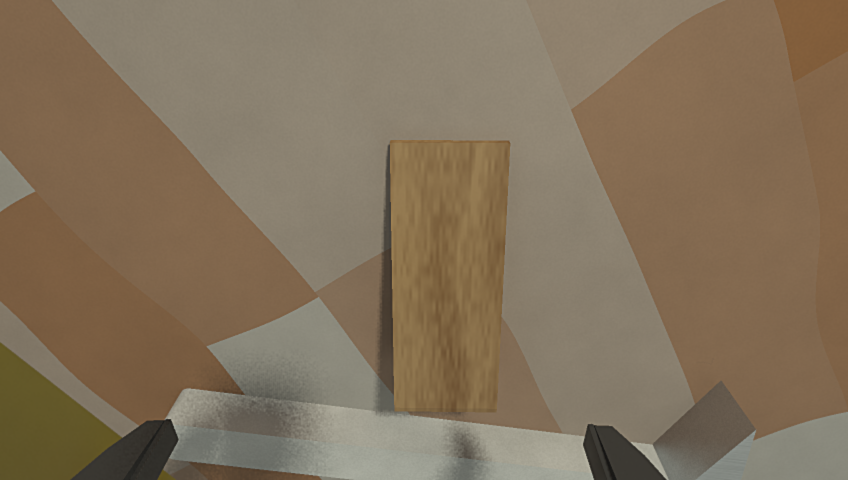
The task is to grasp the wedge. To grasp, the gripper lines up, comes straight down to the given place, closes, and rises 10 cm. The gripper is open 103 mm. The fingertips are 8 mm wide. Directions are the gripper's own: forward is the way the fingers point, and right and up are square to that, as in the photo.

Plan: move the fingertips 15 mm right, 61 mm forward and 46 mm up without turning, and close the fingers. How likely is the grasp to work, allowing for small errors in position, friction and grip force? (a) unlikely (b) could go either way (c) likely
a
